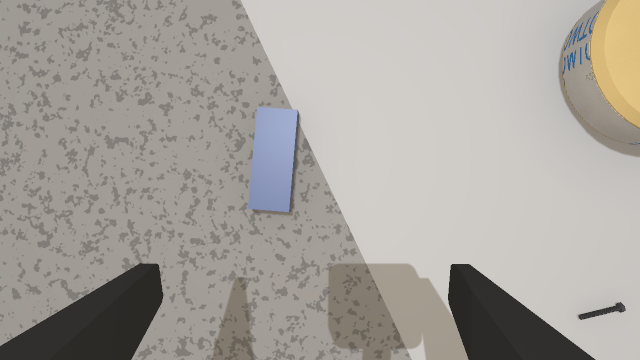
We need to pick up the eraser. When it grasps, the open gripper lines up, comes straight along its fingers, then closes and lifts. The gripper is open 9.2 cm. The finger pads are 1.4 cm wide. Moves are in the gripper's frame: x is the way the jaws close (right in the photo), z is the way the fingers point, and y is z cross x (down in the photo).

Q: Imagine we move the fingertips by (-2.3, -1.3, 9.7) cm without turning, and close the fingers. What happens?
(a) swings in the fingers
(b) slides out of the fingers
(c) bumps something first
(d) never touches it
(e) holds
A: d

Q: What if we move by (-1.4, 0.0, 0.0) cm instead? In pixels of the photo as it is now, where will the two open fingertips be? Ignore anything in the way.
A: (119, 280) and (405, 281)

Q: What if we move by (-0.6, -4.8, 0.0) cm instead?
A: (121, 135) and (441, 132)
